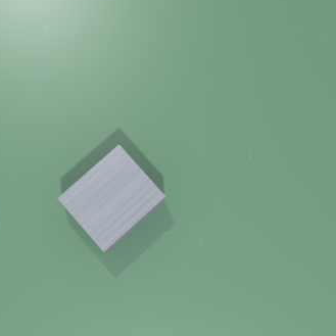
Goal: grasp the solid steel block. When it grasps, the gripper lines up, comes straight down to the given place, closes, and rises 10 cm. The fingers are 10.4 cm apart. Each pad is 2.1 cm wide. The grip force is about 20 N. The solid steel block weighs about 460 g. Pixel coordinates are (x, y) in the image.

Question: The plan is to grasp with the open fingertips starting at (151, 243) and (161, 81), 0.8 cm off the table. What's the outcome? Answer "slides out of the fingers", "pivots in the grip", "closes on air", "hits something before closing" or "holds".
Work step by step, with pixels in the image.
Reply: Way in: clear.
The fingers overlap it by 2.1 cm from their tips.
They meet a corner or a slope.
That's too steep for friction to hold.
Answer: slides out of the fingers
